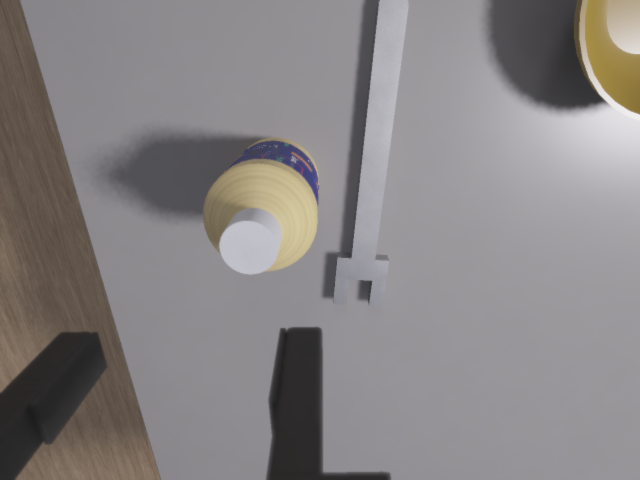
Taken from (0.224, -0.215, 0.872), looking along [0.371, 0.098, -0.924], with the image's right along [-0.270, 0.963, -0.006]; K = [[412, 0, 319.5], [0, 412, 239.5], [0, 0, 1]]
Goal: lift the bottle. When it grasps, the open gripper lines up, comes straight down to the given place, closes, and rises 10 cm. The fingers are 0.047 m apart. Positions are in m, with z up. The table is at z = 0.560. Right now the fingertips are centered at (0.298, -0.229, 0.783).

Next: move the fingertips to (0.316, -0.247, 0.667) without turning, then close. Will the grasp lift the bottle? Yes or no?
No
